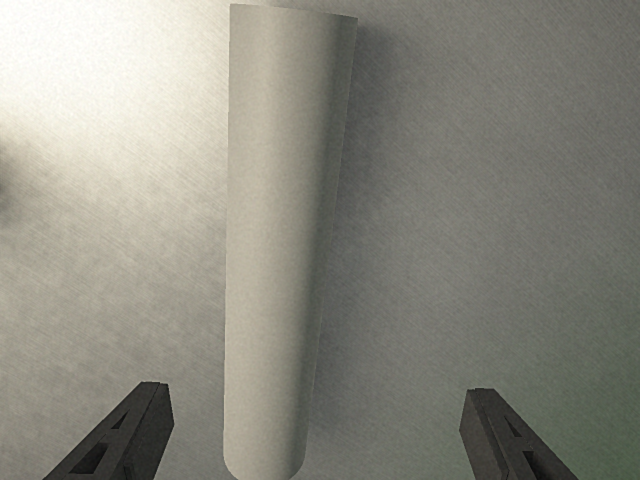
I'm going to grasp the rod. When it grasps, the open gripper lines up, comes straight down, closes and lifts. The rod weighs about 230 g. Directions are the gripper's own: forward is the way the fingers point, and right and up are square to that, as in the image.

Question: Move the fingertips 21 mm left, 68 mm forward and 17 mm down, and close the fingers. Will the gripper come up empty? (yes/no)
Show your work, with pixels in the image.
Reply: Open fingertips: [177, 301] and [348, 304]
Their height above the table: 38 mm
Way in: clear.
The fingers overlap it by 2 mm from their tips.
They meet a corner or a slope.
That's too steep for friction to hold.
Answer: yes
